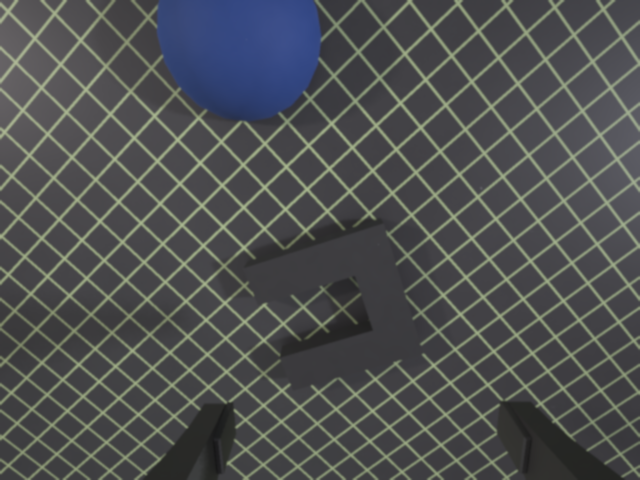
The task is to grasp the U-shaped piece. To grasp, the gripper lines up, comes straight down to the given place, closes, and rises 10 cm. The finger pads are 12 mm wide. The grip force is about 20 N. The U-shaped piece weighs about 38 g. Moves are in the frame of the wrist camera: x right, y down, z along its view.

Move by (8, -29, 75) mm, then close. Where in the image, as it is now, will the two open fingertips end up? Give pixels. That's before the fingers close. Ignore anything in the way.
(282, 293) and (444, 291)

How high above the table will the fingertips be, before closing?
6 mm

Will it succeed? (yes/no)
no
